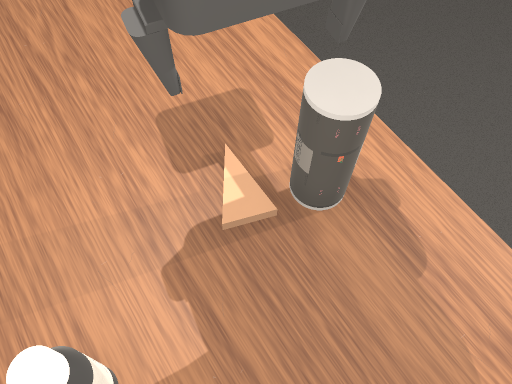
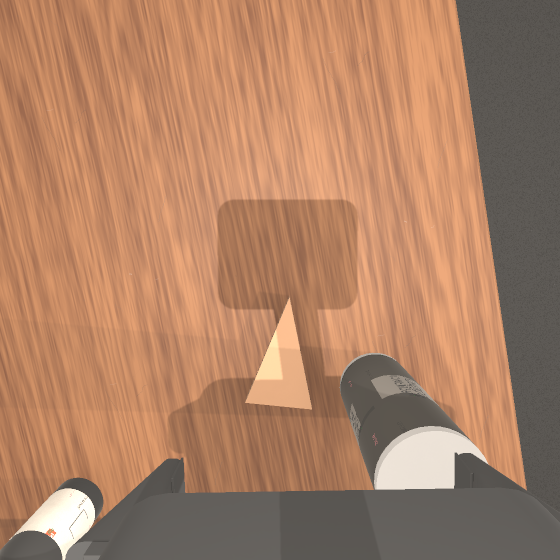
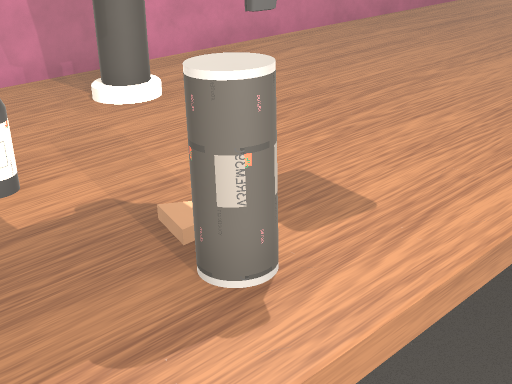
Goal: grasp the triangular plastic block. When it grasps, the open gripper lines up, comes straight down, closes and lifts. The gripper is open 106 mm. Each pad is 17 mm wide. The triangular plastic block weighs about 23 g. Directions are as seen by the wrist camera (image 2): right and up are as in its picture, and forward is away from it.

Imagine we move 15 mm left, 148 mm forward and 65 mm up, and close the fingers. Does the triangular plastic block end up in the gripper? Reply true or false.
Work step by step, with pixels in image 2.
Open fingertips: (209, 298) and (351, 294)
Their height above the table: 8 mm
Way in: clear.
The fingers overlap it by 5 mm from their tips.
Width at the pads: 4 mm
Once gripped, the pads press on it about 15° from head-on.
Weight: about 23 g
Center of mass: (282, 368), 51 mm horizontally from the middle of where it's gripped
The pads can hold that.
Answer: true

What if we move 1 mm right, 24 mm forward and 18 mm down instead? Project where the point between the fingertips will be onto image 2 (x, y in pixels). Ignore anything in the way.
(314, 490)

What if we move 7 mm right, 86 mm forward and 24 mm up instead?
(317, 367)

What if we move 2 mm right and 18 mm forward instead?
(320, 456)

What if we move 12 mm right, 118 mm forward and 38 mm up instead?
(320, 337)

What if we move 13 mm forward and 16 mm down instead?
(315, 497)

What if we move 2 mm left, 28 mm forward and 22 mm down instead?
(308, 495)

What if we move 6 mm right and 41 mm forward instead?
(323, 436)

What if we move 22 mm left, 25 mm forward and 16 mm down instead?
(263, 485)
